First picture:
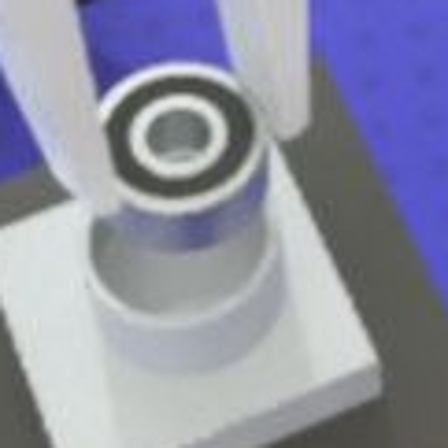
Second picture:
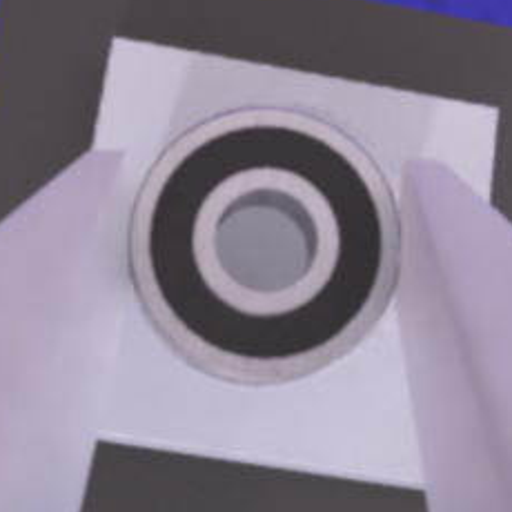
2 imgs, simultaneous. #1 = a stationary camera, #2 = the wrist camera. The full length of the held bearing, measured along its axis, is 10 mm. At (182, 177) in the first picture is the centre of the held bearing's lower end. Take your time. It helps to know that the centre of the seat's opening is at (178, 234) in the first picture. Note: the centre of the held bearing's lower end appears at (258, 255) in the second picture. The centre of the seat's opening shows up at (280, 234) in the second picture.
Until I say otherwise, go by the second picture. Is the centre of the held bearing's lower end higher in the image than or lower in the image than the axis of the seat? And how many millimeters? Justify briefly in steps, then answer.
Leading end at (258, 255), seat at (280, 234)
Gap along the axis ≈ 7.9 mm
Pushed straight in, it lands at (247, 267)
Its miss has a component of 34.2 px toward the bottom of the picture
Scale that way ≈ 9.57 px/mm
Offset = 34.2 / 9.57 = 3.6 mm
Answer: 3.6 mm lower
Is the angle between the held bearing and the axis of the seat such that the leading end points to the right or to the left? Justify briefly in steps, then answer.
Leading end at (258, 255)
10 mm back along its center line: (265, 240)
If it were straight, that would be at (275, 236)
The difference has a component of 9.1 px to the left
At about 10.67 px/mm, that's 9.1 / 10.67 = 0.9 mm
Its top leans asin(0.9 / 10) = 5° that way, so its leading end points to the right
Answer: right
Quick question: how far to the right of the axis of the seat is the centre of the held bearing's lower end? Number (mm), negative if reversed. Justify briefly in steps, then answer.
Leading end at (258, 255), seat at (280, 234)
Gap along the axis ≈ 7.9 mm
Pushed straight in, it lands at (247, 267)
Its miss has a component of 33.3 px to the left
Scale that way ≈ 9.5 px/mm
Offset = 33.3 / 9.5 = 3.5 mm
Answer: -3.5
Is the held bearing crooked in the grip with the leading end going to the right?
no
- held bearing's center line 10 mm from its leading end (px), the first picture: (178, 137)
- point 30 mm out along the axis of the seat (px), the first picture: (154, 127)
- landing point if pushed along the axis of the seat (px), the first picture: (188, 204)
